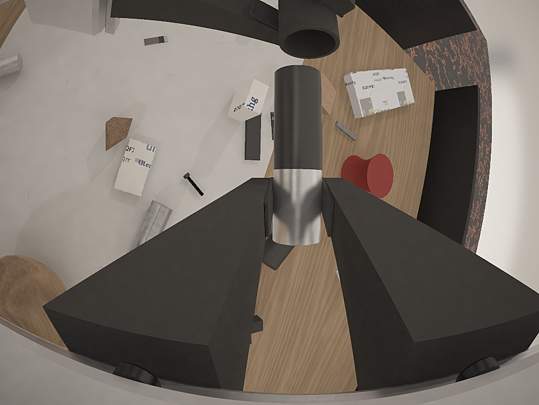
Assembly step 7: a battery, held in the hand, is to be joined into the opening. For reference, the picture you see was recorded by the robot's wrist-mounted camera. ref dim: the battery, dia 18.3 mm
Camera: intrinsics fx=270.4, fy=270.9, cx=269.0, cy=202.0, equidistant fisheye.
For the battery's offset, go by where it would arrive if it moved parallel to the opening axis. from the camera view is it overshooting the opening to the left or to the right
to the left
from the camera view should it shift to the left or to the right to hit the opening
to the right
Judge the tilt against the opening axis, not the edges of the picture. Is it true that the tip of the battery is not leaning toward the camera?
No
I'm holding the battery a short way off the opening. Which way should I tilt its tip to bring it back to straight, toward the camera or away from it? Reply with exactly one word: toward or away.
away
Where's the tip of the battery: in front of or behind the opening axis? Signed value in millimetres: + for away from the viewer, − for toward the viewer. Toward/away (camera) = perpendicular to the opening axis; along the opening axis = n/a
2.2
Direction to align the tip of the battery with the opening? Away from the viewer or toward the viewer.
Toward
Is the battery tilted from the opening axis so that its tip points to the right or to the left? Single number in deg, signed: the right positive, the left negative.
1
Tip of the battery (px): [297, 73]
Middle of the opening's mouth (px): [309, 44]
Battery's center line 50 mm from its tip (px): [297, 201]
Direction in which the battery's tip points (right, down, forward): [0.01, -1.00, -0.08]
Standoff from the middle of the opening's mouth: 12.6 mm
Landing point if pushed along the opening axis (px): [296, 47]
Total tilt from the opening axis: 5°
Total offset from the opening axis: 5.7 mm
